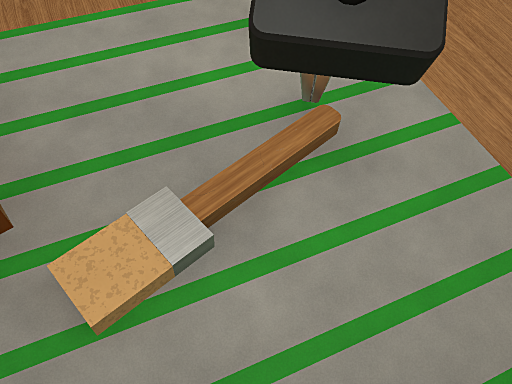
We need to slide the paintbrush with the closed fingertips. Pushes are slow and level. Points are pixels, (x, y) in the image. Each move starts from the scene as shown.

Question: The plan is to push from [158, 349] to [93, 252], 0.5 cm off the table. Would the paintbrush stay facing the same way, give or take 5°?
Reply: No.

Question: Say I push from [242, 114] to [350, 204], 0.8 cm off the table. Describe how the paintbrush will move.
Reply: It slides, and turns clockwise by about 35° (seen from above).

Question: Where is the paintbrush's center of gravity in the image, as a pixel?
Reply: [198, 210]
